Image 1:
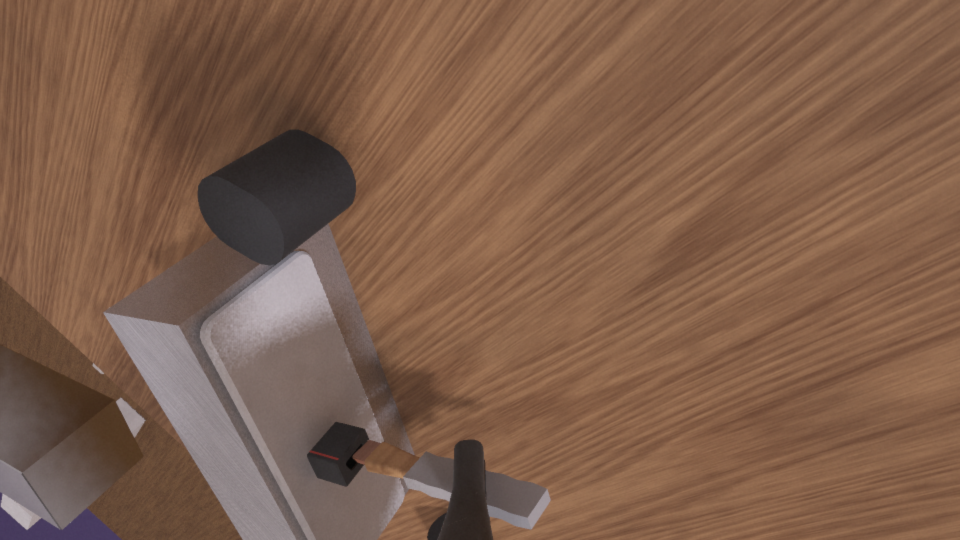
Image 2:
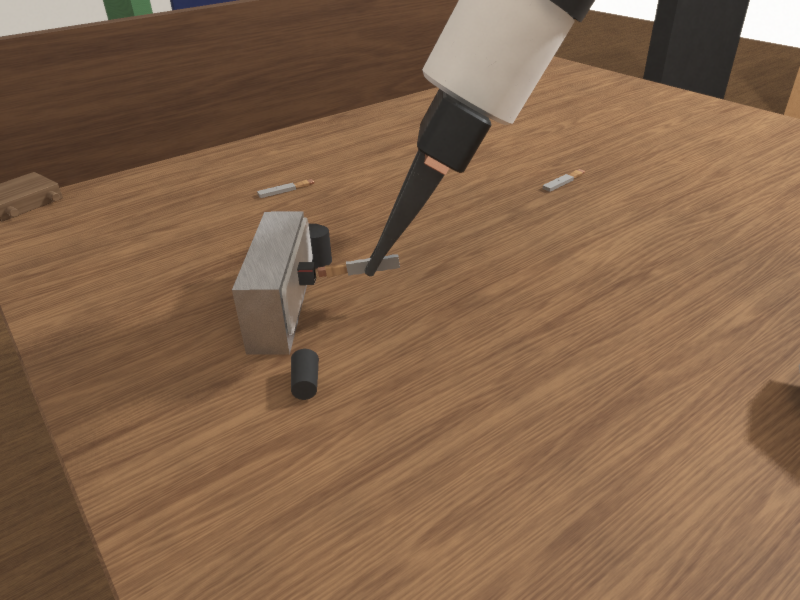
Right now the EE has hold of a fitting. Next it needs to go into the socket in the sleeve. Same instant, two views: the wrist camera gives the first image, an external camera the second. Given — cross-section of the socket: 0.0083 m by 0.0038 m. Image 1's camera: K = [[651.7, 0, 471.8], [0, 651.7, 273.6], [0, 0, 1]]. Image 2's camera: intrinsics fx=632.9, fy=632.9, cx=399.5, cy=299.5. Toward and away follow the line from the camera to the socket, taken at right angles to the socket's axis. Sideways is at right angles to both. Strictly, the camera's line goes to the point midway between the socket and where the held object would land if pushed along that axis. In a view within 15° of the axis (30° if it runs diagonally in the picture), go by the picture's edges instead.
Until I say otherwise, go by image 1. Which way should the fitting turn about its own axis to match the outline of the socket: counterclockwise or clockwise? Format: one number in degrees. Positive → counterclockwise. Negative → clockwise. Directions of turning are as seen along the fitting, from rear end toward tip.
3

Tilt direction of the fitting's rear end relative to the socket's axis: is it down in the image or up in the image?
down

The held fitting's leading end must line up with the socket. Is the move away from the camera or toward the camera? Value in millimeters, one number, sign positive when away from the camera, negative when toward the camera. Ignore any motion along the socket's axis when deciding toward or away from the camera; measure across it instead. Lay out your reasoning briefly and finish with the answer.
Image 1: tip at (362, 451), socket at (356, 457)
Image 2: tip at (318, 272), socket at (314, 273)
Let g be the gap along the axis, d the offset away from image 1's camera, and s the offset downward in image 1
s ≈ -2.0 mm
In image 1 it looks 1.2 mm out along the axis: 0.8 g + 0.61 d = 1.2
In image 2 it looks -0.5 mm across the axis (down is positive): 0.93 d - 0.38 s = -0.5
Solving: g = 2.5 mm, d = -1.4 mm
Answer: 1.4

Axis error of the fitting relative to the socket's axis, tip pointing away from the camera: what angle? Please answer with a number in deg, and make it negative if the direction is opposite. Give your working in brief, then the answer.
Tip at (362, 451)
50 mm back along its center line: (498, 495)
If it were straight, that would be at (511, 492)
The difference has a component of 10.7 px toward the camera
At about 1.64 px/mm, that's 10.7 / 1.64 = 6.5 mm
Its rear end leans asin(6.5 / 50) = 7° that way, so its tip points away from the camera
Answer: 7

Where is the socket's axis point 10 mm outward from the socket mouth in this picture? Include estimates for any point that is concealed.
(382, 464)

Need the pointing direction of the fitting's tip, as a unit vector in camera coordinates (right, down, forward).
[-0.79, -0.05, 0.62]

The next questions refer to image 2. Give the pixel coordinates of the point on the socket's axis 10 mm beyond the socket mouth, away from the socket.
(327, 273)

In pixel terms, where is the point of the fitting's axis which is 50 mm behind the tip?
(383, 263)

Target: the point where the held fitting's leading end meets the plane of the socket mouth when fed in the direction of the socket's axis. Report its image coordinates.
(315, 273)

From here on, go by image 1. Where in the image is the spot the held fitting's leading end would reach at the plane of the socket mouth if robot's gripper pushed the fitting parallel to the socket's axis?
(355, 450)

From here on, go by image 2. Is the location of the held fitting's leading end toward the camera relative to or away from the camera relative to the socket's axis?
away

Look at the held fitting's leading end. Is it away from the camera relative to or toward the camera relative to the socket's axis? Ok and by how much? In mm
away, 2.4 mm
